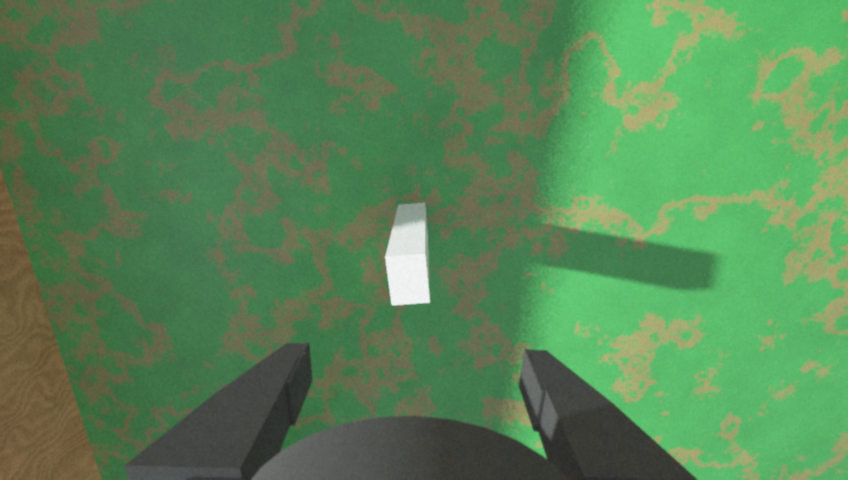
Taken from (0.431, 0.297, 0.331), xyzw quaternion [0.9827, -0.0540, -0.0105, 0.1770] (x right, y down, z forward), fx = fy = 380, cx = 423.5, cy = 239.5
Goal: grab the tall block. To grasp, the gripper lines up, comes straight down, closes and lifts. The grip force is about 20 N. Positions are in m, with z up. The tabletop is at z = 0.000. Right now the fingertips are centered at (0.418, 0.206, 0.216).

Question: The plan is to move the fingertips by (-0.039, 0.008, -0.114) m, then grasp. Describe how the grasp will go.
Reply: A finger hits the tall block on the way in.

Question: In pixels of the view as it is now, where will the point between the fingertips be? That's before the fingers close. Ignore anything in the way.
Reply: (358, 243)

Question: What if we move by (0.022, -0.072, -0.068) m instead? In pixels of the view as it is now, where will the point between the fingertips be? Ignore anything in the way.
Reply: (469, 385)
